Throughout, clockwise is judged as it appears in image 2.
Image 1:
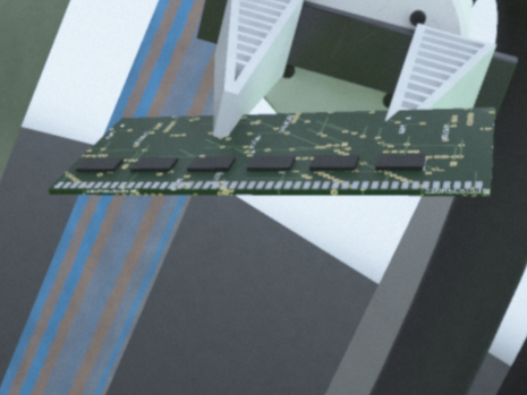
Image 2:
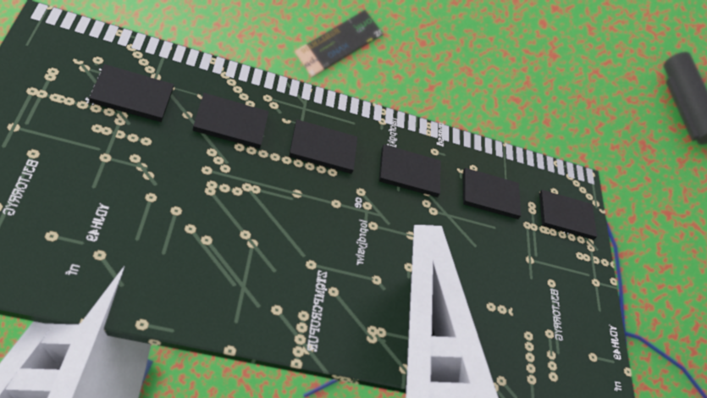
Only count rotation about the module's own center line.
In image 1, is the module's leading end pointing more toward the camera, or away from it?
Toward

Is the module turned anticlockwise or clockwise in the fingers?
Clockwise

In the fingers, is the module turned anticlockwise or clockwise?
Clockwise
